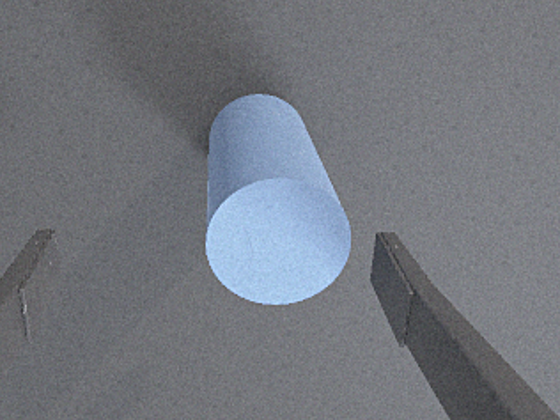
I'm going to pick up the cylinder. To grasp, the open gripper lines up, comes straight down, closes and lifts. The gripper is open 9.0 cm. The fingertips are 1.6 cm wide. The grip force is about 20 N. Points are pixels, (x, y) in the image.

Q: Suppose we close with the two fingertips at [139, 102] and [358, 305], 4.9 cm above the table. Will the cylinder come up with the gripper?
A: Yes.
